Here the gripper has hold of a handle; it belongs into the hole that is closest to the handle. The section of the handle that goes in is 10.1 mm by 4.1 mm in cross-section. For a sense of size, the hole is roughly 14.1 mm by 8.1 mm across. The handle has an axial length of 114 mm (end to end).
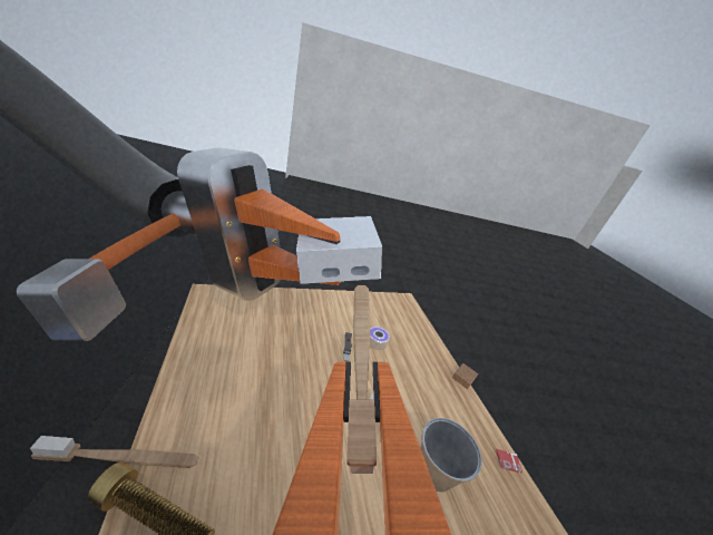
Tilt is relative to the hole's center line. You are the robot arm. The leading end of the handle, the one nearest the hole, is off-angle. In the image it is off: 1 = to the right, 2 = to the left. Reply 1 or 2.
1
